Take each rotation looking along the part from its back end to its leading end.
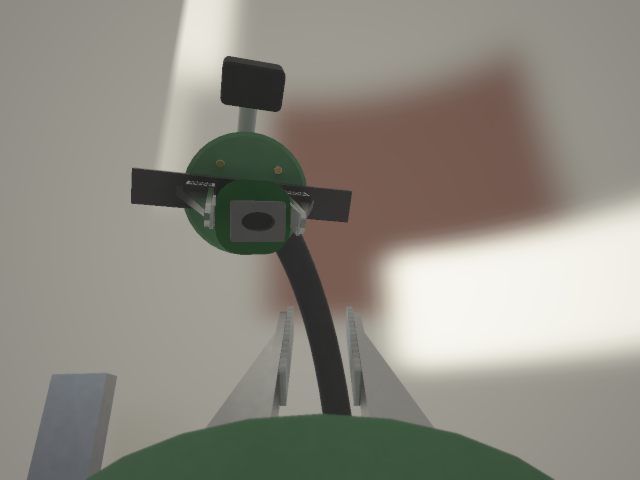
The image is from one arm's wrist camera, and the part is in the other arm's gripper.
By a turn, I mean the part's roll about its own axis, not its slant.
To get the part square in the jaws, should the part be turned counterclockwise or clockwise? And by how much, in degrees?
counterclockwise, 4.0 degrees
